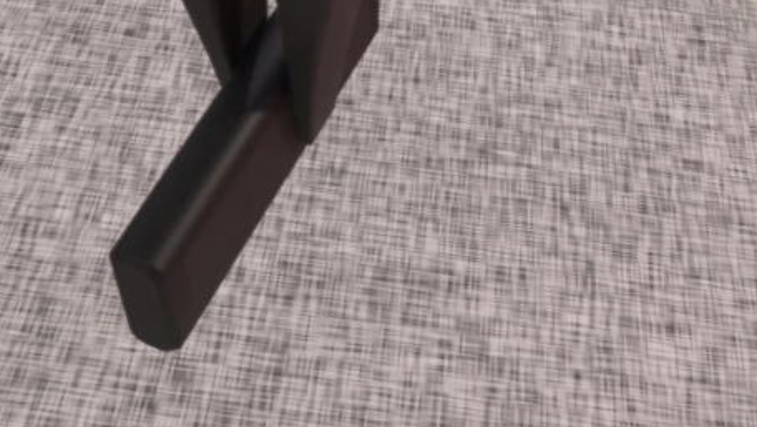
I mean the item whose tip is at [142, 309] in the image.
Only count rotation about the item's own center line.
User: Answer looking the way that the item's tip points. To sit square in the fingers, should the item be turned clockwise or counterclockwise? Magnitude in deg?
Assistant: 1 deg counterclockwise
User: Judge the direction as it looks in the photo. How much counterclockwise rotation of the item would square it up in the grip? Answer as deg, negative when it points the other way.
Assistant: -1
